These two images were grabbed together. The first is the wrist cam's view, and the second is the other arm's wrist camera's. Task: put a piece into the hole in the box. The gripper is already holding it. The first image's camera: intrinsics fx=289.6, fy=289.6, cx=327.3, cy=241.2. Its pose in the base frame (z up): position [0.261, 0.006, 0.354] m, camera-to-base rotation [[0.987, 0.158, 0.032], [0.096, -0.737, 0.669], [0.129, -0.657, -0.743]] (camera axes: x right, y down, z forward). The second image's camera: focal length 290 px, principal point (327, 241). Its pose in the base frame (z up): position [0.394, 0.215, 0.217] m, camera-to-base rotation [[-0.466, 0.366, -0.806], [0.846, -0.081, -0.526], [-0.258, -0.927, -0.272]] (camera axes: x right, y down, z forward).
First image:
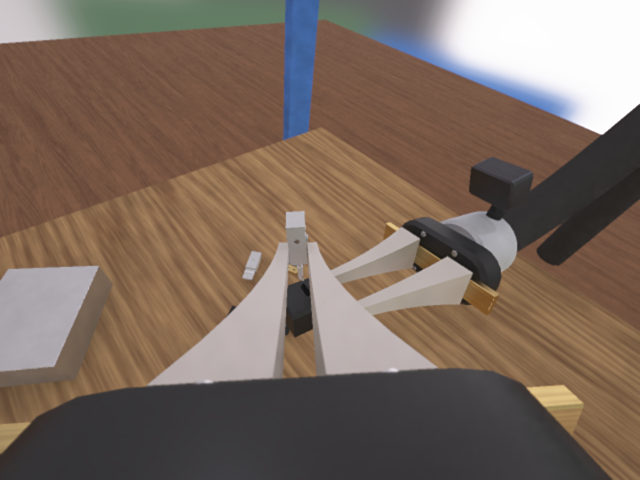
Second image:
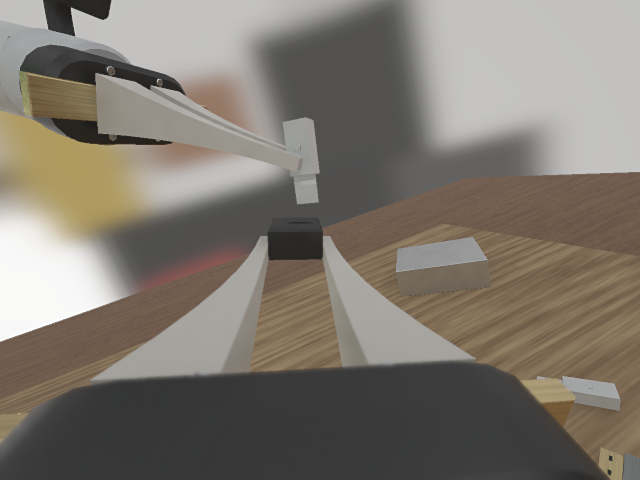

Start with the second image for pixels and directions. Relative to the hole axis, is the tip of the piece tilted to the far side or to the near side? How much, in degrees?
near side, 5 degrees

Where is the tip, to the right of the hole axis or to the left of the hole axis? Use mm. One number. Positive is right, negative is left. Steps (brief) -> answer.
Tip at (308, 203), hole at (300, 222)
Gap along the axis ≈ 11.7 mm
Pushed straight in, it lands at (308, 222)
Its miss has a component of 8.3 px right
Scale that way ≈ 1.67 px/mm
Offset = 8.3 / 1.67 = 5.0 mm
So: 5.0

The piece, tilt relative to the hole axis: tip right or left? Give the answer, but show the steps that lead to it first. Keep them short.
Tip at (308, 203)
30 mm back along its center line: (301, 150)
If it were straight, that would be at (308, 149)
The difference has a component of 7.0 px left
At about 1.77 px/mm, that's 7.0 / 1.77 = 4.0 mm
Its back end leans asin(4.0 / 30) = 8° that way, so its tip points right
So: right

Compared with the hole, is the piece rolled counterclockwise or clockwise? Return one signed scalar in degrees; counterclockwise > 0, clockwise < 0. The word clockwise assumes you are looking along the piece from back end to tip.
-25

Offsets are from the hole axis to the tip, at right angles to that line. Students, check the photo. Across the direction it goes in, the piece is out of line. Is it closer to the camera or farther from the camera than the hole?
Farther
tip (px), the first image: (300, 273)
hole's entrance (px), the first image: (306, 290)
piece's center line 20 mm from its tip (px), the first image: (298, 252)
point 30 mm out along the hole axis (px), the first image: (304, 254)
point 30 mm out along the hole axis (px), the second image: (300, 171)
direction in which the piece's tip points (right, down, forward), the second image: [0.11, 0.97, 0.20]
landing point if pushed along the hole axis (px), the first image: (301, 286)
